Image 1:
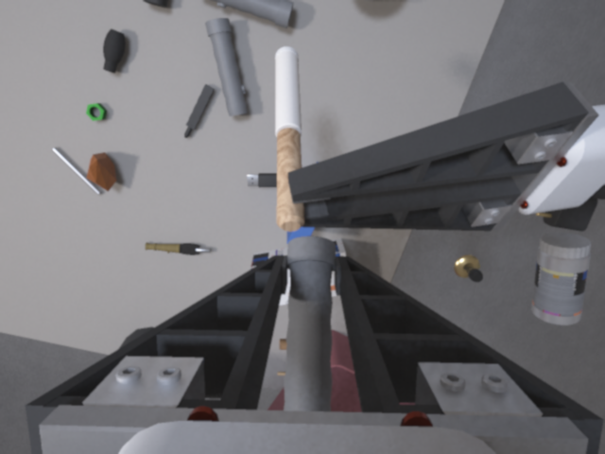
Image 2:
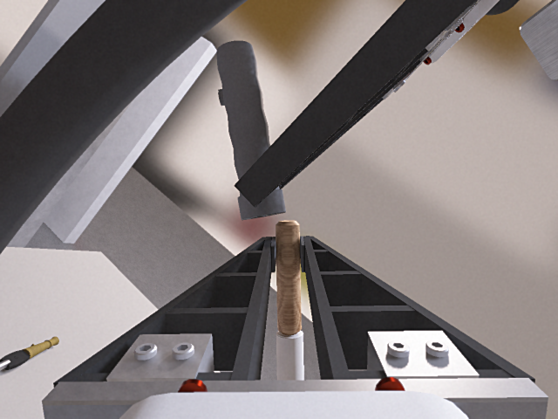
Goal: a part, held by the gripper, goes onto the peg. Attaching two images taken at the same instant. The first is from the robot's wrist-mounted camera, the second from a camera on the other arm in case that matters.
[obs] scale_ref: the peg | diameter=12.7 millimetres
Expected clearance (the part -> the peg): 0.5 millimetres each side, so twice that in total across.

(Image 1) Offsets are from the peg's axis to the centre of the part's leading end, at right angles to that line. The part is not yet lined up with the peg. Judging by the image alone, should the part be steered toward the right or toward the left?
Toward the left

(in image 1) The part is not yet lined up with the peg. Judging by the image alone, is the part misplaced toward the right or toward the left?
Toward the right

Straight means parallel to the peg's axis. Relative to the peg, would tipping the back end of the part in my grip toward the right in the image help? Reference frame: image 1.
Yes

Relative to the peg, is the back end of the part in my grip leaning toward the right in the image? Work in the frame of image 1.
No

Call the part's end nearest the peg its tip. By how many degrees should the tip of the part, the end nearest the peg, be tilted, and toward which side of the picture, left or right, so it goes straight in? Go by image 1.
4° to the left

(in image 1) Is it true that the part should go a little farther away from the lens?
No

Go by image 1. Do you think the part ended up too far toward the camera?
No

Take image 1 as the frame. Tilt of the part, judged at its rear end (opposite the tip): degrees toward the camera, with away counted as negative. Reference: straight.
-9°

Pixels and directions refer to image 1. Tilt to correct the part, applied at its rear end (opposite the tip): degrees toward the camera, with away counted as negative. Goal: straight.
9°
